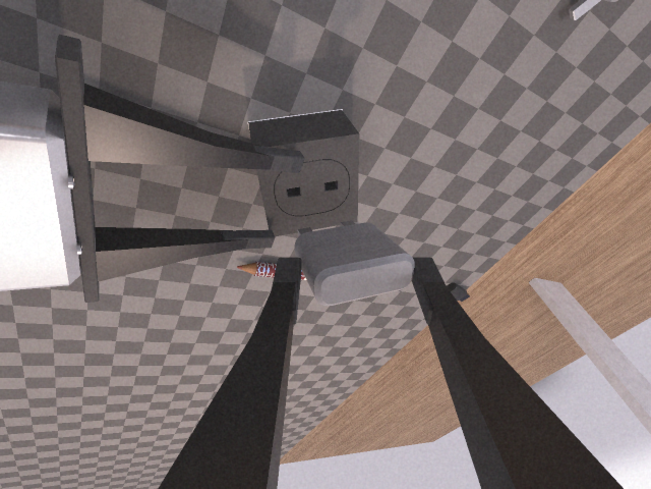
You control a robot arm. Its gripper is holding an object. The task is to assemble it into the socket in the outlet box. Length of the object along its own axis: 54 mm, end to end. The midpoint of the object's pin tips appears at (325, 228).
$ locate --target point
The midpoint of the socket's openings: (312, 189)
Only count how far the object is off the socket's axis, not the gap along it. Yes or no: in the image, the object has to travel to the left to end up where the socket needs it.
No

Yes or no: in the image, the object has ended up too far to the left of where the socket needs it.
Yes

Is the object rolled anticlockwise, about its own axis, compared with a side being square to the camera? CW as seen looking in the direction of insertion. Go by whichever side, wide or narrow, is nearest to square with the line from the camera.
No

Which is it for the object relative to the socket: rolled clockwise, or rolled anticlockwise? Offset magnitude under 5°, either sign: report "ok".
ok

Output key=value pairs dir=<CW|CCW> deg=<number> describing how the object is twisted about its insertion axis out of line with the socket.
dir=CW deg=3.9

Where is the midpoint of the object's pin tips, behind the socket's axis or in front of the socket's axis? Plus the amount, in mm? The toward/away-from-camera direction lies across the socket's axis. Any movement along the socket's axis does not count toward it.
1.0 mm behind

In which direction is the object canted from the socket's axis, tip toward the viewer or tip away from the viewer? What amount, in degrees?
13.9° away

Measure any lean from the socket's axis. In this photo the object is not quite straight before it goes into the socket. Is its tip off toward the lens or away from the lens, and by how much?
Away from the lens, 13.9°

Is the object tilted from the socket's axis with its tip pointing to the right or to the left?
Left

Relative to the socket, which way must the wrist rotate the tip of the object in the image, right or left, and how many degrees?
Right, 8.5 degrees

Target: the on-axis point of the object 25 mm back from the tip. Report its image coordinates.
(341, 248)

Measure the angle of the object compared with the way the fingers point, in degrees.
17.9

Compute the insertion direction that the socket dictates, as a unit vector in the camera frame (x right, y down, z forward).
[-0.22, -0.64, 0.73]

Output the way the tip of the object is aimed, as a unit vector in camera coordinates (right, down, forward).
[-0.29, -0.40, 0.87]

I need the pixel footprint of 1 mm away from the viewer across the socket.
1.5

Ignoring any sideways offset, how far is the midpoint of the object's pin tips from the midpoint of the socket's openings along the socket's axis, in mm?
35.0 mm

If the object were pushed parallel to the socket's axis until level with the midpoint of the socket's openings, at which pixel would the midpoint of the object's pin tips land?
(311, 191)

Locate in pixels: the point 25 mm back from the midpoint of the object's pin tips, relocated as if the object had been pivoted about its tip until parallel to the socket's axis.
(337, 262)

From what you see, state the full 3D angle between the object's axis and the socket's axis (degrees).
16.2

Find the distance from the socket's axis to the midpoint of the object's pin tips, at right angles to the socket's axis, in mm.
1.4
